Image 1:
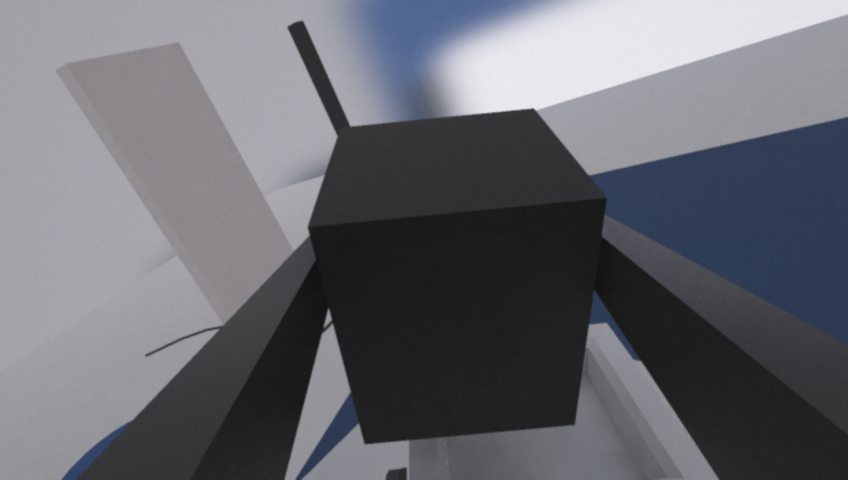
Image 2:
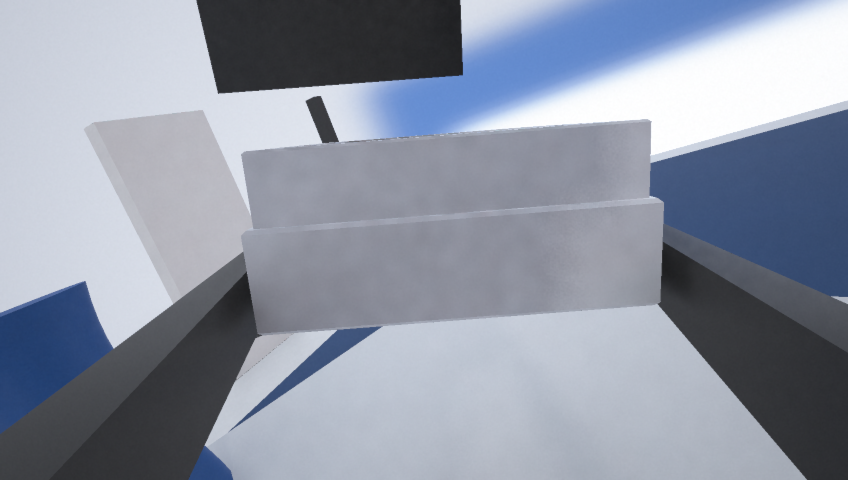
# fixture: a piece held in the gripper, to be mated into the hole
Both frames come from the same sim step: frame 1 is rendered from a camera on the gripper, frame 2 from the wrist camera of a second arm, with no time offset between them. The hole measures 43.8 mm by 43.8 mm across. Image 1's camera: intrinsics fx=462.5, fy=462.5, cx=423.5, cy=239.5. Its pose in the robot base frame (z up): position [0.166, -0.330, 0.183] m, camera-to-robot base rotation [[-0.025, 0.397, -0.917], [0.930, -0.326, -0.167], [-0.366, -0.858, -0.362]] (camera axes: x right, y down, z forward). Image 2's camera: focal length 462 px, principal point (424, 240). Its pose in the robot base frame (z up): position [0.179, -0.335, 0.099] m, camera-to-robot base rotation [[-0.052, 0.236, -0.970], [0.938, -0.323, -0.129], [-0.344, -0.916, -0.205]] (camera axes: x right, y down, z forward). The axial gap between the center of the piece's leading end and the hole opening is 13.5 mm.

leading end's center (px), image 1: (458, 355)
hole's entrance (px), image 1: (532, 404)
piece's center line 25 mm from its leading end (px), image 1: (452, 272)
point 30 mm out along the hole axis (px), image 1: (530, 297)
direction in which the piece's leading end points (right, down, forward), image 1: [0.09, 0.84, 0.54]
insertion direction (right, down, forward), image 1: [0.10, 0.92, 0.39]
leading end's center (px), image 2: (355, 76)
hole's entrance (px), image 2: (437, 134)
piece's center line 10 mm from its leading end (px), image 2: (349, 25)
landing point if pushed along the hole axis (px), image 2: (362, 140)
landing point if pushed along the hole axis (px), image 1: (462, 399)
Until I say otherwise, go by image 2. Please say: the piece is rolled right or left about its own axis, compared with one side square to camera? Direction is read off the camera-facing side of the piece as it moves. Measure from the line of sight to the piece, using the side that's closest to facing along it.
left
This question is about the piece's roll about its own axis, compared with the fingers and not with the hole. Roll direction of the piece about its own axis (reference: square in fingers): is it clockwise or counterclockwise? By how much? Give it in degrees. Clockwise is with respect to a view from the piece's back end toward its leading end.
0°
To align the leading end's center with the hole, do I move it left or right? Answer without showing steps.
right
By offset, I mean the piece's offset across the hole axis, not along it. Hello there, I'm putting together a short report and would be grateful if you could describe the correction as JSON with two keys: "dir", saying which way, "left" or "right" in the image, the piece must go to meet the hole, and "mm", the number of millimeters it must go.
{"dir": "right", "mm": 16.4}
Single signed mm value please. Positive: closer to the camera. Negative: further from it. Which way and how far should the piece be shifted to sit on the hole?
4.8
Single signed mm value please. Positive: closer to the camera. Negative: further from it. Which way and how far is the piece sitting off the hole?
-4.8
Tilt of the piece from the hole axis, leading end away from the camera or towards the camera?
away
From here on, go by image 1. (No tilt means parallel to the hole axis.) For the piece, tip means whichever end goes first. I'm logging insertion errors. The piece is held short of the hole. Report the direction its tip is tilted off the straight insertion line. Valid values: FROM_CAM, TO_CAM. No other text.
FROM_CAM
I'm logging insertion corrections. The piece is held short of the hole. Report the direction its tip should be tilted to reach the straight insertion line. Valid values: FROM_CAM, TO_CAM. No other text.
TO_CAM
